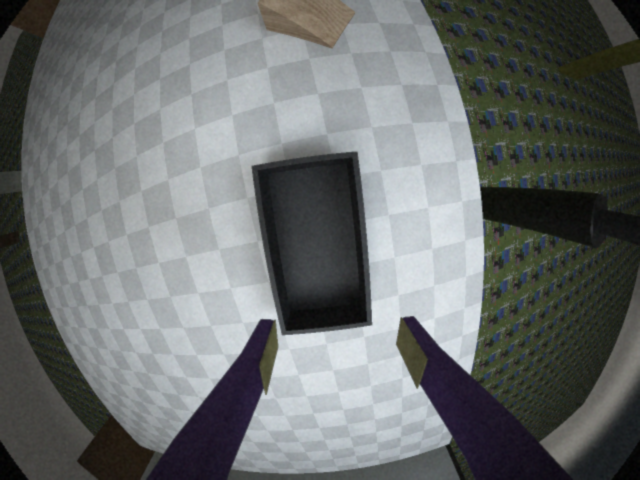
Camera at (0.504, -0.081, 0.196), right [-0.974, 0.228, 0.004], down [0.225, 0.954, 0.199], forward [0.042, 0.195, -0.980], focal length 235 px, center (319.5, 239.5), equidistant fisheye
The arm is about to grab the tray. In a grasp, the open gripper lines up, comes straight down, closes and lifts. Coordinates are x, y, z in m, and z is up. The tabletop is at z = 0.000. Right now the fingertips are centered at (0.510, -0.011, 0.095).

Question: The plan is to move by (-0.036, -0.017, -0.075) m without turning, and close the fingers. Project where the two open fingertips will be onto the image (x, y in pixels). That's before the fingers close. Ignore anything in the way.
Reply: (331, 251) and (408, 250)

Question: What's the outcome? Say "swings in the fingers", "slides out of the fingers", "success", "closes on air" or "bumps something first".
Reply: success

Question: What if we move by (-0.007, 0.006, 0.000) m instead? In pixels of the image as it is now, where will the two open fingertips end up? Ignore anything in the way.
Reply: (294, 340) and (411, 335)

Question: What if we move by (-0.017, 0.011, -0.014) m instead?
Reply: (314, 329) and (418, 324)

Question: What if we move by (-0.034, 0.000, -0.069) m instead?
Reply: (334, 274) and (411, 272)

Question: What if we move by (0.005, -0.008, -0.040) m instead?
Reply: (276, 291) and (372, 290)
